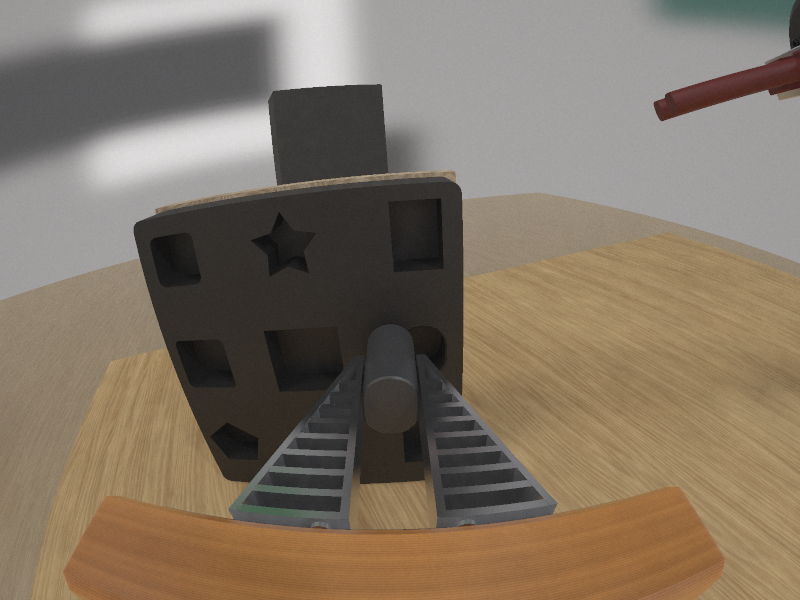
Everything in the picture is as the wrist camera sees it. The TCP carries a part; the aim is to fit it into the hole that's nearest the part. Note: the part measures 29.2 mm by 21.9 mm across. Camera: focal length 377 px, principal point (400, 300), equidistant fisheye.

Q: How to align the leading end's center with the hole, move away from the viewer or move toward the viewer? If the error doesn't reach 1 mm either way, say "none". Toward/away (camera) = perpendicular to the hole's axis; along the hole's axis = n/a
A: Away
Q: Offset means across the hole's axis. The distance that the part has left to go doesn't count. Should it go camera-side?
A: No.
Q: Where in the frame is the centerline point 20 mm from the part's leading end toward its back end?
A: (390, 373)
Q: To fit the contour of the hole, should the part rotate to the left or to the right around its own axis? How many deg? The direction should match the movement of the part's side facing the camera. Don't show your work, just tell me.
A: 4° left
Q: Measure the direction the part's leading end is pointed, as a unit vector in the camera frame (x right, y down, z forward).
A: [-0.02, -0.39, 0.92]
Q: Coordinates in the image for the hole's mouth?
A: (422, 354)
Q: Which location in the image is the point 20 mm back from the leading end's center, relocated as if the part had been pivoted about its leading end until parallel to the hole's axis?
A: (390, 373)
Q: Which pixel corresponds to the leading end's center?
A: (390, 350)
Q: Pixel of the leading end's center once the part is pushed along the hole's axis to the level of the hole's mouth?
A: (390, 348)
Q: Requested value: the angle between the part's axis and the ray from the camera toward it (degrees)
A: 31
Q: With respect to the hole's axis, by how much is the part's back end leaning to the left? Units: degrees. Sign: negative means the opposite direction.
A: 0
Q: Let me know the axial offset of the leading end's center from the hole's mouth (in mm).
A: 2
